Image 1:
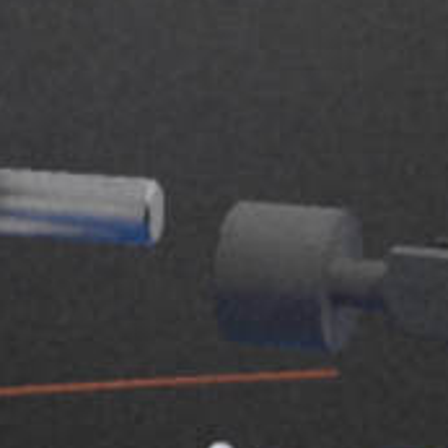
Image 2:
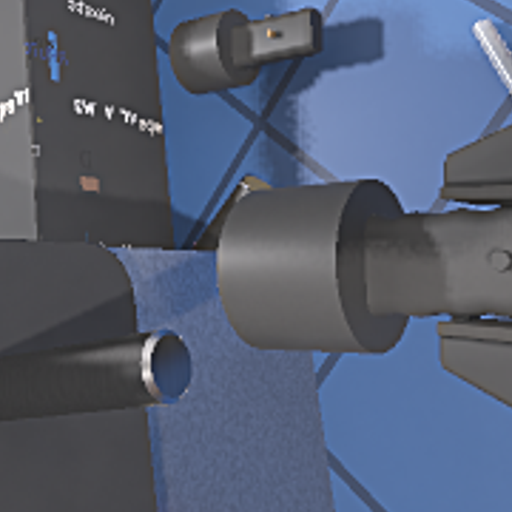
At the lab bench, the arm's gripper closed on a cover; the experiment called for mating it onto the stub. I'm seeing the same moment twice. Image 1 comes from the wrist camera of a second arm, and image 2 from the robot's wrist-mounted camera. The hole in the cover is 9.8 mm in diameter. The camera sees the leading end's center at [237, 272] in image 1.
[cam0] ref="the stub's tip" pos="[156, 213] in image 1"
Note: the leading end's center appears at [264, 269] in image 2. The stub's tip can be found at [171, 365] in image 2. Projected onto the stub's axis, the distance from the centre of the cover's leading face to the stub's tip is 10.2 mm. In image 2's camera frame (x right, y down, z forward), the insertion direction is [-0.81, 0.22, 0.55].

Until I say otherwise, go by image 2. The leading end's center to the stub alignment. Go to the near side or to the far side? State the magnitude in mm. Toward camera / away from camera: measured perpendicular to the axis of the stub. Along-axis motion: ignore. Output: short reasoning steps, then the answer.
Image 2: leading end at [264, 269], stub at [171, 365]
Image 1: leading end at [237, 272], stub at [156, 213]
Let g be the gap along the axis, d the offset away from image 2's camera, and s the offset downward in image 2
s ≈ -10.3 mm
In image 2 it looks 13.6 mm out along the axis: 0.75 g + 0.66 d + 0.04 s = 13.6
In image 1 it looks 8.0 mm across the axis (down is positive): 0.99 d + 0.15 s = 8.0
Solving: g = 10.2 mm, d = 9.6 mm
So: 9.6 mm to the near side
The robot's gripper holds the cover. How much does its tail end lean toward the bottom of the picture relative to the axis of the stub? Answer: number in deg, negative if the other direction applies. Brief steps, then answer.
Leading end at [264, 269]
30 mm back along its center line: [483, 262]
If it were straight, that would be at [479, 224]
The difference has a component of 38.2 px toward the bottom of the picture
At about 8.91 px/mm, that's 38.2 / 8.91 = 4.3 mm
Its tail end leans asin(4.3 / 30) = 8° that way, so its leading end points toward the top of the picture
So: 8
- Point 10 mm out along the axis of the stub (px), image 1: [222, 217]
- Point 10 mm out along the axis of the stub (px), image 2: [233, 357]
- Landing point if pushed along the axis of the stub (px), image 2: [205, 281]
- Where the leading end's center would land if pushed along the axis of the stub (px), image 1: [172, 267]
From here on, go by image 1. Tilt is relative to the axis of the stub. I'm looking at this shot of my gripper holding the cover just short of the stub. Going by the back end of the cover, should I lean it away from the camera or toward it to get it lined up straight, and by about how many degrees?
Away from the camera, 8°
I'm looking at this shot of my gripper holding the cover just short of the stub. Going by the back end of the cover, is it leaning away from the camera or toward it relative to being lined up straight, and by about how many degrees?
Toward the camera, 8°
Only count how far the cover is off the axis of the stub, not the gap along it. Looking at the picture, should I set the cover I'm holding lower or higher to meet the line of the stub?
higher
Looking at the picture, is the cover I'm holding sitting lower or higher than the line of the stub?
lower
